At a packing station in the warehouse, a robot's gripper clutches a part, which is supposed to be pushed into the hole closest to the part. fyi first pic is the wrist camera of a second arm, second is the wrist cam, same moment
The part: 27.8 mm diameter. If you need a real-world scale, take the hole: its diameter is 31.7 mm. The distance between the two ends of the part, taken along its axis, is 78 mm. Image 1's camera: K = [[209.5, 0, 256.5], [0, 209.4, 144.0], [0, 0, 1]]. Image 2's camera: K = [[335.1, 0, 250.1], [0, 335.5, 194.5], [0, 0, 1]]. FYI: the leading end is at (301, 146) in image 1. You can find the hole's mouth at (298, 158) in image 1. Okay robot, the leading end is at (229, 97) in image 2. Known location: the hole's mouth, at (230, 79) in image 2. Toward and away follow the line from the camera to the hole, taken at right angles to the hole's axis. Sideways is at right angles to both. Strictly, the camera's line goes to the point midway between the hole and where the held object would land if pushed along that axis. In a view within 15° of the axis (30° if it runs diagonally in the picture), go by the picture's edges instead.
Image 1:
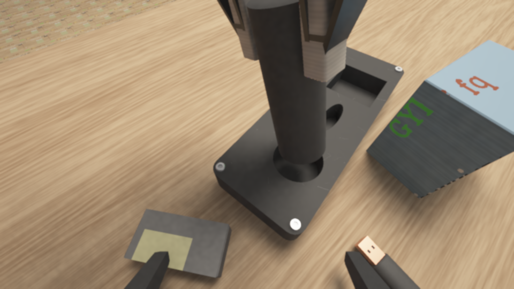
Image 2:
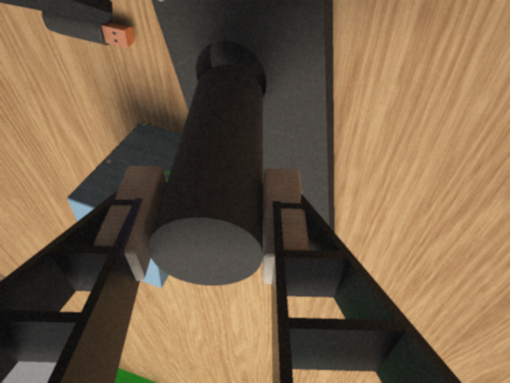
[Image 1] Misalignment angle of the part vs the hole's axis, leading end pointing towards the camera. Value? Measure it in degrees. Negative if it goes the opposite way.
+6.1
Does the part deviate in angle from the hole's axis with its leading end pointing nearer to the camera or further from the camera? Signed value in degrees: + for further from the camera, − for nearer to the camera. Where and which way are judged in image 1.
-6.1
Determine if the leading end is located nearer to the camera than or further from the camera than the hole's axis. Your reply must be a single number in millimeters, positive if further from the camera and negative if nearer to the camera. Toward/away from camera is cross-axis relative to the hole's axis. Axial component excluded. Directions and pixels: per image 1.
+4.4
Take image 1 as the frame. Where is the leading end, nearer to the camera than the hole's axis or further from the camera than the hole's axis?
further
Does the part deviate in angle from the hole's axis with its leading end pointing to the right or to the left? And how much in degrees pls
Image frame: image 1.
15.9 degrees right
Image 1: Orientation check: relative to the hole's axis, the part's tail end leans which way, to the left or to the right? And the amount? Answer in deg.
15.9 degrees left
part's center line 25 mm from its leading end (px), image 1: (298, 114)
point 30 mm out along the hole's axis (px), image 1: (307, 130)
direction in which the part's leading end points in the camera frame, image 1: [0.22, 0.68, 0.70]
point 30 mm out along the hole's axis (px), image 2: (201, 117)
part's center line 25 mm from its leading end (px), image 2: (224, 132)
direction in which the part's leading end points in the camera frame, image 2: [0.03, -0.70, 0.72]
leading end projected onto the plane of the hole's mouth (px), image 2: (235, 88)
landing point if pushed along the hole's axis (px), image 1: (299, 153)
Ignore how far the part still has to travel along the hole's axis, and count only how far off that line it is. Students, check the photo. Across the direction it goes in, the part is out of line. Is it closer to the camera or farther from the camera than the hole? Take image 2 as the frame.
Farther
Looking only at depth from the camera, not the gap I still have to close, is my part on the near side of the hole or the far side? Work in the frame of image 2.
It's on the far side.
